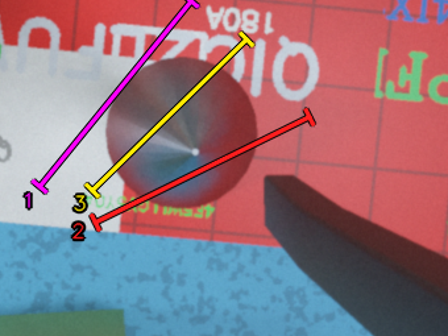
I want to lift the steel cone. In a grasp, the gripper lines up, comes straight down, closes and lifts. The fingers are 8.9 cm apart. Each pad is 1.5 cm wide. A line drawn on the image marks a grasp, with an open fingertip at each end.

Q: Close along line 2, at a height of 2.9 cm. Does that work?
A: No.
